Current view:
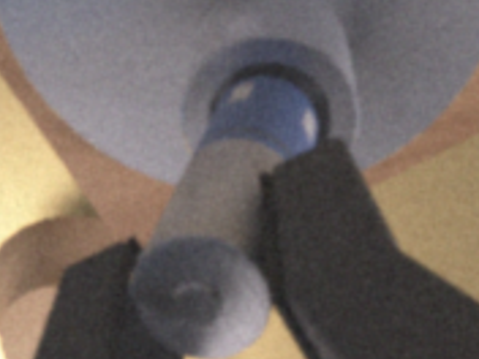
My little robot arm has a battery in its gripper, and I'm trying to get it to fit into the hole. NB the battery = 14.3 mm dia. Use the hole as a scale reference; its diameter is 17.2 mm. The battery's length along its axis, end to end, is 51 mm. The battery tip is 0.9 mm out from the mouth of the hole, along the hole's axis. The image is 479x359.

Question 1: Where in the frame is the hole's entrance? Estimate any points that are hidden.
(269, 121)

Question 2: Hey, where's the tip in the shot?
(265, 125)

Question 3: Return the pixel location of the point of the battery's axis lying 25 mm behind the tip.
(237, 198)

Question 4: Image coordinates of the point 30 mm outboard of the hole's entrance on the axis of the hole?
(267, 216)

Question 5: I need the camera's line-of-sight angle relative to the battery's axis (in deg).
22

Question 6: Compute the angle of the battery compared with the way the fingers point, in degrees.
10

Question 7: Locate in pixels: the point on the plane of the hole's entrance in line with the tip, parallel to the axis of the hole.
(265, 122)

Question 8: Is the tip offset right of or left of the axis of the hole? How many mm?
1 mm left

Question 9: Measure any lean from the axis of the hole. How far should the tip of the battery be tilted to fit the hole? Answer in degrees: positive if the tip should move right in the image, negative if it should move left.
-7°

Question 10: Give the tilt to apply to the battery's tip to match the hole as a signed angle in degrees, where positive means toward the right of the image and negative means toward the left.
-7°

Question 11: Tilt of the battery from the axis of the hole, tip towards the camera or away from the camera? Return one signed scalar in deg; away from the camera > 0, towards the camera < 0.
1
